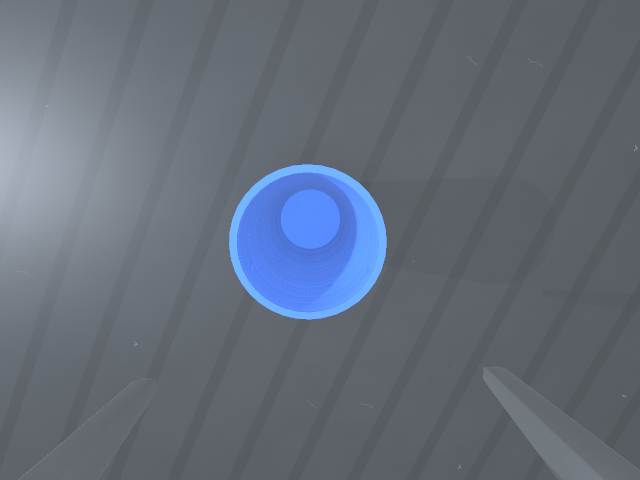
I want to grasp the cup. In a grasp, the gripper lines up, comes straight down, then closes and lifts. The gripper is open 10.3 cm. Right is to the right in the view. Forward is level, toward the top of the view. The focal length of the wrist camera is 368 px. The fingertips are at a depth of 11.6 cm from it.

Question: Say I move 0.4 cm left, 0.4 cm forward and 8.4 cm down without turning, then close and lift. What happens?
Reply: It slips out as the fingers close.
